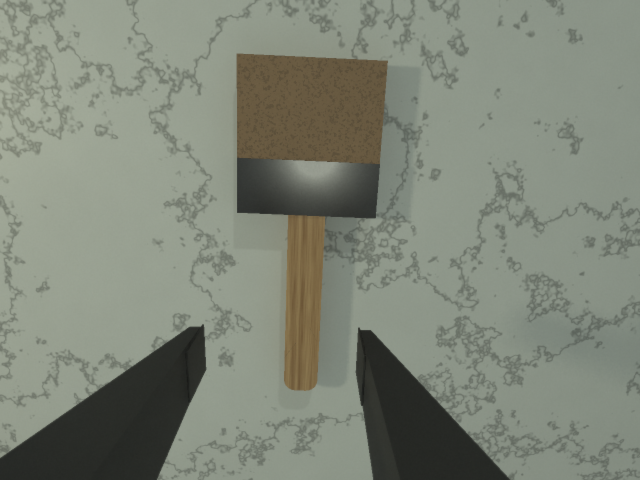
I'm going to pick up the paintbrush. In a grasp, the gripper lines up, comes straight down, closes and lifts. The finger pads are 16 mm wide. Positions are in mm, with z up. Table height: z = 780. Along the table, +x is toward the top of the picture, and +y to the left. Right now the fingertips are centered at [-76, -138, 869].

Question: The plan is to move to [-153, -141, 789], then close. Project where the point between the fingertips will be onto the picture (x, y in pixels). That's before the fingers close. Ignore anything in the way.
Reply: [303, 399]

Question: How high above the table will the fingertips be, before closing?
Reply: 9 mm

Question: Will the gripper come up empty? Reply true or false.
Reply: true

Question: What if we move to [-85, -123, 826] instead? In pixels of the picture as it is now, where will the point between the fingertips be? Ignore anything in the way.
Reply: [255, 316]

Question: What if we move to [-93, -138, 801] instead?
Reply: [294, 309]

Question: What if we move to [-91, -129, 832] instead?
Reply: [269, 334]
